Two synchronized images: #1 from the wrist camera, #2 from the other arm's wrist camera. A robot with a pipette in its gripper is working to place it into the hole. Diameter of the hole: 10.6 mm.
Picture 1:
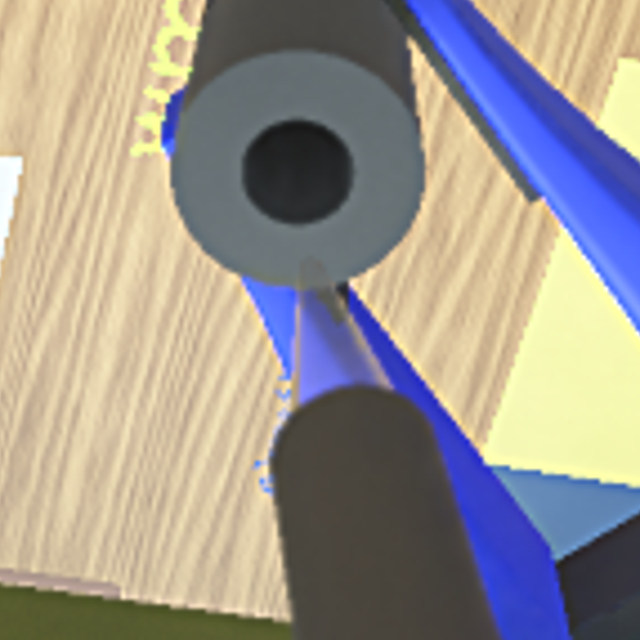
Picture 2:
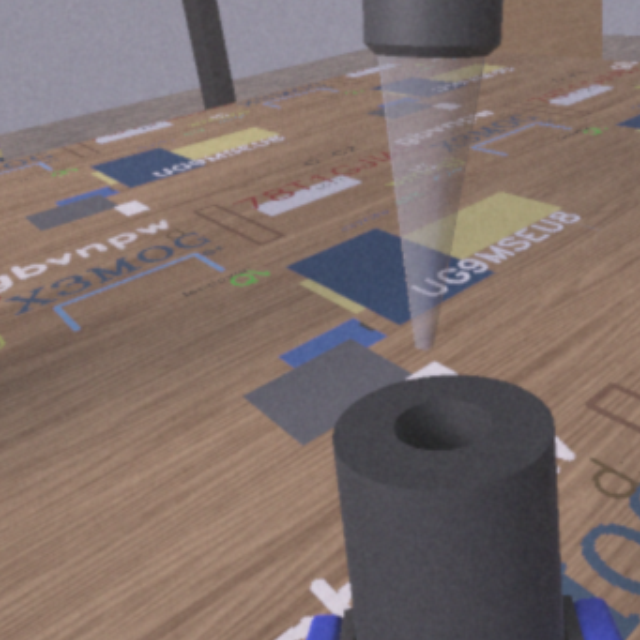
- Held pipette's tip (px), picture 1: (310, 266)
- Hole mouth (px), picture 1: (297, 172)
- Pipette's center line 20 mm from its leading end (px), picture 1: (338, 390)
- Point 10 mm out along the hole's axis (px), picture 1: (295, 221)
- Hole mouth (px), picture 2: (442, 423)
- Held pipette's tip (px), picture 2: (424, 345)
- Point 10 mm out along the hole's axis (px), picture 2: (435, 337)
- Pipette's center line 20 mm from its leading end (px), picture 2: (429, 146)
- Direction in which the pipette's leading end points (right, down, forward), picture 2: [-0.01, 0.96, 0.29]
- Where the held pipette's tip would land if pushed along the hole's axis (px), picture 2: (432, 443)
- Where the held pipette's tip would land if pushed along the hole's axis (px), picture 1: (311, 210)
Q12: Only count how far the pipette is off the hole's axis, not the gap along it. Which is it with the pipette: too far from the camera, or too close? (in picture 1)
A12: Too far from the camera, 3.8 mm.
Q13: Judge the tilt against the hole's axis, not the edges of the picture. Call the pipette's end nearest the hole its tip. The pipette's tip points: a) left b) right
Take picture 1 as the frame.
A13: a
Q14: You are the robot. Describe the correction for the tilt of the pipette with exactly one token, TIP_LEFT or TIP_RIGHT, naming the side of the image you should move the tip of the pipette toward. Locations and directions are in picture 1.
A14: TIP_RIGHT
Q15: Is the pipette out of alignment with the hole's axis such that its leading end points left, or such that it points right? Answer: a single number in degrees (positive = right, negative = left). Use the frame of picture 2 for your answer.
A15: -6
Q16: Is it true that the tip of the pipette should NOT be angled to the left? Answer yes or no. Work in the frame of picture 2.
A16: yes
